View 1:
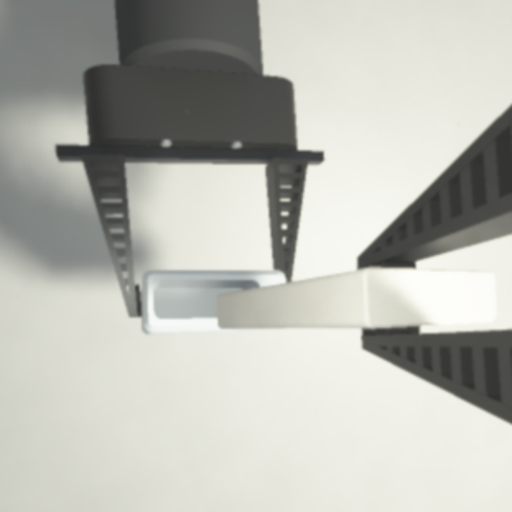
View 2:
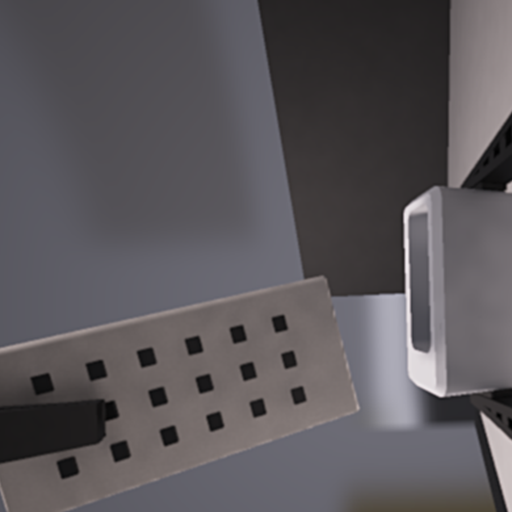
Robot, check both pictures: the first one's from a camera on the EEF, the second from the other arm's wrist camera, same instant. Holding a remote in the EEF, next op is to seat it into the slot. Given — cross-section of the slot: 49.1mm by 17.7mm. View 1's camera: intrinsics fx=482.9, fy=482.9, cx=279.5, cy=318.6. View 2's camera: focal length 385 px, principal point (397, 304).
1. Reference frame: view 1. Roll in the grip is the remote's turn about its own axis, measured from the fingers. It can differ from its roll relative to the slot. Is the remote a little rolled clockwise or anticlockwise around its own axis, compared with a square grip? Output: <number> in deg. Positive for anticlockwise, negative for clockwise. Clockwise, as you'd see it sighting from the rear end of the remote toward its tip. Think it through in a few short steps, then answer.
Across its tip, its midline runs from (266, 295) to (267, 325)
Square in the fingers, that would run from (266, 295) to (267, 325)
So it's rolled about 0°
Final answer: 0

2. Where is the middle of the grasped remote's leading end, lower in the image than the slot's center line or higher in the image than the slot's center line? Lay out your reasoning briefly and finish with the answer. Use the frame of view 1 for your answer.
Tip at (267, 310), slot at (208, 299)
Gap along the axis ≈ 26.2 mm
Pushed straight in, it lands at (252, 314)
Its miss has a component of 14.2 px toward the bottom of the picture
Scale that way ≈ 2.15 px/mm
Offset = 14.2 / 2.15 = 6.6 mm
Final answer: Lower

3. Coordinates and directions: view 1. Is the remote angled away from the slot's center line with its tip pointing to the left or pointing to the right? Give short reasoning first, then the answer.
Tip at (267, 310)
50 mm back along its center line: (338, 304)
If it were straight, that would be at (308, 299)
The difference has a component of 31.6 px to the right
At about 2.9 px/mm, that's 31.6 / 2.9 = 10.9 mm
Its rear end leans asin(10.9 / 50) = 13° that way, so its tip points to the left
Final answer: Left

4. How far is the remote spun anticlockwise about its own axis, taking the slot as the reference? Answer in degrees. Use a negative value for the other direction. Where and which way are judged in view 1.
1
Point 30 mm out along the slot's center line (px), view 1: (219, 292)
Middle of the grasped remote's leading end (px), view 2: (339, 342)
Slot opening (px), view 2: (418, 279)
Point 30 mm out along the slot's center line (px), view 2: (330, 280)
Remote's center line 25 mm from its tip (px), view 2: (263, 364)
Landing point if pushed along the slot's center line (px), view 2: (412, 338)

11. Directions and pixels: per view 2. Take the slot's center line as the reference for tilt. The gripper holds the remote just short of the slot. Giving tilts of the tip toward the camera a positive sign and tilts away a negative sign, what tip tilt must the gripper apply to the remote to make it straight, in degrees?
-2°

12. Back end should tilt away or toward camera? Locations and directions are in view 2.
toward

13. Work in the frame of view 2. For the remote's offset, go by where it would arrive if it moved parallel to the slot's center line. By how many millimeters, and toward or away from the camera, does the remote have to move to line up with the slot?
7.9 mm toward the camera.

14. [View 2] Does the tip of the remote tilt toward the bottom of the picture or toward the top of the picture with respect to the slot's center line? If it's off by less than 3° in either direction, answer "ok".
Up

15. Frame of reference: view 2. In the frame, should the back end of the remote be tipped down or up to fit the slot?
up
